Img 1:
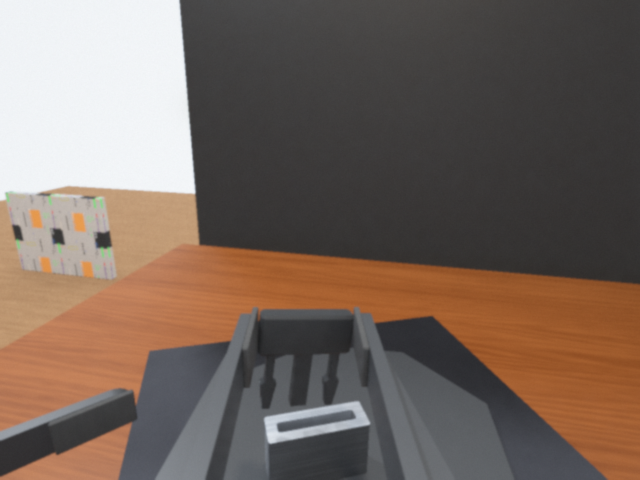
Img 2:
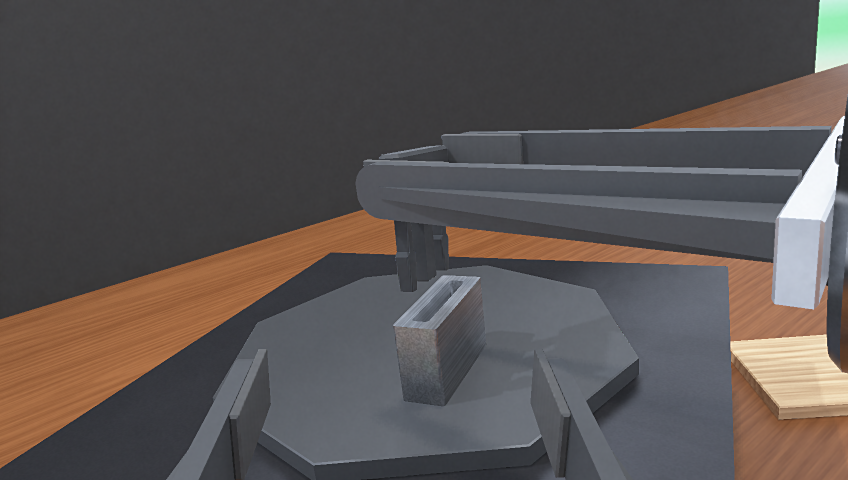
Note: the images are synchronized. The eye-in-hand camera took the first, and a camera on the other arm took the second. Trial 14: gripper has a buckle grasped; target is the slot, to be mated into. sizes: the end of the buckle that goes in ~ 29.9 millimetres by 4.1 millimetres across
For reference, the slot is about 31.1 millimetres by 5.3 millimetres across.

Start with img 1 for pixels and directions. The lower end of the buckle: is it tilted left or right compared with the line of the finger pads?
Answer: left
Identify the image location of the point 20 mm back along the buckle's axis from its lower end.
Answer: [303, 356]
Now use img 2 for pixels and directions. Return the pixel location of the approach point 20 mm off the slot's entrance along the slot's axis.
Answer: [432, 237]
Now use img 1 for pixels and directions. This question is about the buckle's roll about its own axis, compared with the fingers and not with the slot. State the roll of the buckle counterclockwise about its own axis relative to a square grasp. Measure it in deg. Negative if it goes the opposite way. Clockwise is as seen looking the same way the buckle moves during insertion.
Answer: 13
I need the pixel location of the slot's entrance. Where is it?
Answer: [316, 420]
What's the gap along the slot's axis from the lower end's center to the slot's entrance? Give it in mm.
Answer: 10 mm
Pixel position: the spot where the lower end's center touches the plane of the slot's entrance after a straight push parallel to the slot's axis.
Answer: [296, 424]
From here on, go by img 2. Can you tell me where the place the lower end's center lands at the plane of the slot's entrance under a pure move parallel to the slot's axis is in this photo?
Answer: [429, 310]
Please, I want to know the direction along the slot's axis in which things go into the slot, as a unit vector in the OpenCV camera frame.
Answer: [0.11, 0.95, 0.30]
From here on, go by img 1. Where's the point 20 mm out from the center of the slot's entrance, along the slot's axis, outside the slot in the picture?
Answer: [317, 377]
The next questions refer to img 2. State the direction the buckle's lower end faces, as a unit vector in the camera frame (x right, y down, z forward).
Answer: [0.09, 0.98, 0.18]
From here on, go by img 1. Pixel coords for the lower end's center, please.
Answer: [296, 403]
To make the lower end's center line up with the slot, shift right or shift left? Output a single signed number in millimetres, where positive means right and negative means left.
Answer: 8
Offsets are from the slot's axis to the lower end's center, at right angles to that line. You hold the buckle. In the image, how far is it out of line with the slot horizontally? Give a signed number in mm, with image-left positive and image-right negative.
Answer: +8 mm
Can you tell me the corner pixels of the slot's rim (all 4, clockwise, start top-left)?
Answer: [275, 423], [352, 409], [357, 418], [278, 433]
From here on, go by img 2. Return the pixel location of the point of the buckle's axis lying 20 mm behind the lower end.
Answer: [420, 211]
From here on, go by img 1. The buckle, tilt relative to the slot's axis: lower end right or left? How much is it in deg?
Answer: 7° left
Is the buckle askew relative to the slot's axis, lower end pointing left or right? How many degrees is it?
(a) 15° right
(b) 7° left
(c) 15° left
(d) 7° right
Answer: b
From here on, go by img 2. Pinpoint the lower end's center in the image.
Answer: [426, 279]
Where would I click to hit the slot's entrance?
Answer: [439, 299]
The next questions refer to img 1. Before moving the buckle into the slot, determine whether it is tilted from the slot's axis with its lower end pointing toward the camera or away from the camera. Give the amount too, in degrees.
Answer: 3° toward
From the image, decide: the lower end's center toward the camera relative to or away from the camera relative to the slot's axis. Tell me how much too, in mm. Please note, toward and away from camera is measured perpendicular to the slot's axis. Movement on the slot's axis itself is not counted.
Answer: 2 mm toward
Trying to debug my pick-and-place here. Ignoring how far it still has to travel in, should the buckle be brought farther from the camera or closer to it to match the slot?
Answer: Farther
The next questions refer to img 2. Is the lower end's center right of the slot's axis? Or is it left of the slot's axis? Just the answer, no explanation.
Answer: left
